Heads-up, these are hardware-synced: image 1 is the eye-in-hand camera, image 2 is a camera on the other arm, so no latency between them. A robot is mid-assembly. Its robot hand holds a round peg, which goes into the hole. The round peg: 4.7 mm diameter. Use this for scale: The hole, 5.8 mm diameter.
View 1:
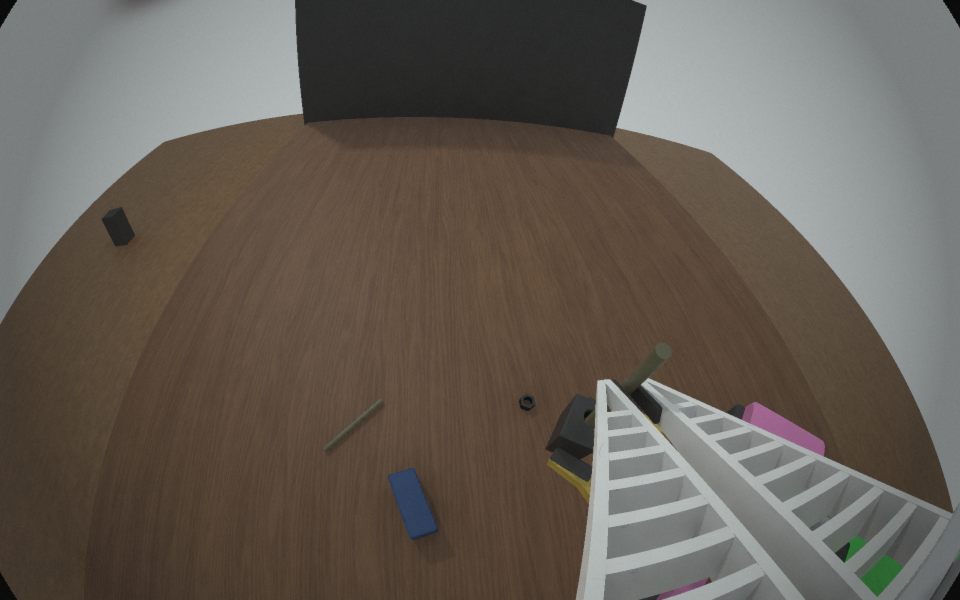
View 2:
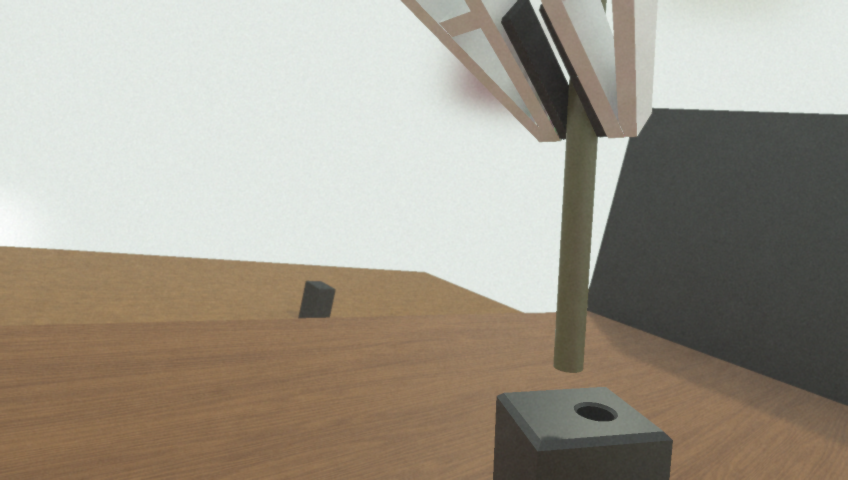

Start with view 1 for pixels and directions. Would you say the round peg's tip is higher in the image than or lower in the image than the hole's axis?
lower
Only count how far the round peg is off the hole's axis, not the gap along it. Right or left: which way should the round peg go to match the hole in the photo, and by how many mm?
Right, 3 mm
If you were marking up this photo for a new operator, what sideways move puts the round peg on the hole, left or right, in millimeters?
Right, 3 mm
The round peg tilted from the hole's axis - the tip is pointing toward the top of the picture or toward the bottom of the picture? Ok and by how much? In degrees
0 degrees
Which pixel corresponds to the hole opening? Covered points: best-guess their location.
(590, 416)
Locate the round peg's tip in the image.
(590, 421)
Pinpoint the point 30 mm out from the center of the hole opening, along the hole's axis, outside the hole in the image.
(612, 394)
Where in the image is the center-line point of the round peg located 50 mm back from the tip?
(636, 378)
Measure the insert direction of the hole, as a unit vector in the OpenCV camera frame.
[0.01, 0.56, 0.83]
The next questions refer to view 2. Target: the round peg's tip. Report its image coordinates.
(568, 367)
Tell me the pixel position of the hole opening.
(595, 411)
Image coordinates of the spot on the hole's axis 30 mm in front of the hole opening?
(607, 228)
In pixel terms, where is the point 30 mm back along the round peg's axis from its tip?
(579, 179)
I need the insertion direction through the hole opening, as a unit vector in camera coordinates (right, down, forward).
[-0.02, 0.99, 0.12]
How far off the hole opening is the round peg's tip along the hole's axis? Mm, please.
7 mm
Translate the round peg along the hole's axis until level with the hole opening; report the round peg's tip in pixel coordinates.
(565, 411)
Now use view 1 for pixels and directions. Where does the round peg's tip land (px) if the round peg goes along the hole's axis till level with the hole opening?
(585, 425)
